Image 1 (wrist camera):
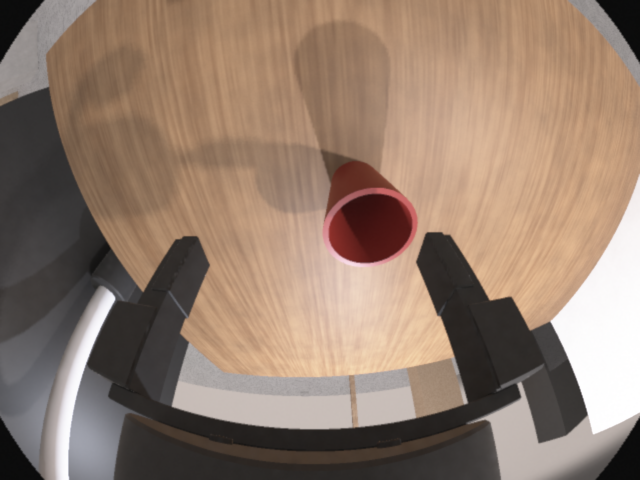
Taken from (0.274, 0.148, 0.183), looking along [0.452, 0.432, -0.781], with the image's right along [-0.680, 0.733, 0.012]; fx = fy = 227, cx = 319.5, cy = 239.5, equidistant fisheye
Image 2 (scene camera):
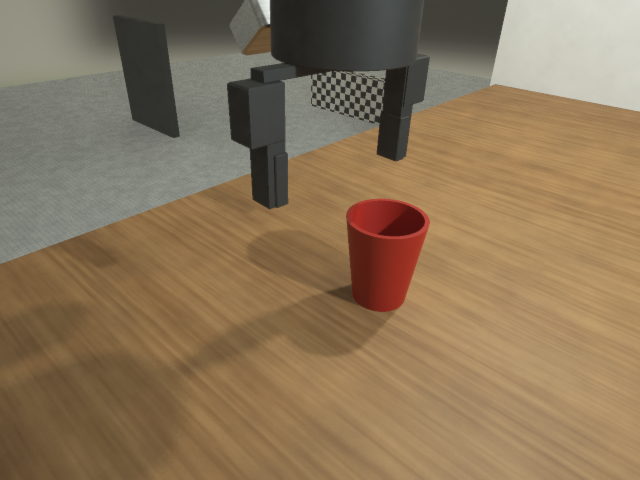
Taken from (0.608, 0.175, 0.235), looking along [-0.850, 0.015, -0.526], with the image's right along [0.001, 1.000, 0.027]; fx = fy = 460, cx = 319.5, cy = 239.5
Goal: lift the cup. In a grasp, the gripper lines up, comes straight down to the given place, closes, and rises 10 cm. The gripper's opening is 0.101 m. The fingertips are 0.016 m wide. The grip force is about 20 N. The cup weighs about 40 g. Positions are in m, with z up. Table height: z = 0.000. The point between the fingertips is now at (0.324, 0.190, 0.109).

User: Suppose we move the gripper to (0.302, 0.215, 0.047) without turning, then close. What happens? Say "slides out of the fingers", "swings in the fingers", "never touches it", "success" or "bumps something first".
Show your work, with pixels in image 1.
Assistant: Open fingertips: (286, 190) and (429, 191)
Their height above the table: 0.047 m
Way in: clear.
The fingers overlap it by 0.025 m from their tips.
Width at the pads: 0.056 m
Once gripped, the pads press on it about 20° from head-on.
Weight: about 40 g
Center of mass: (361, 202), 0.018 m horizontally from the middle of where it's gripped
The pads can hold that.
Answer: success
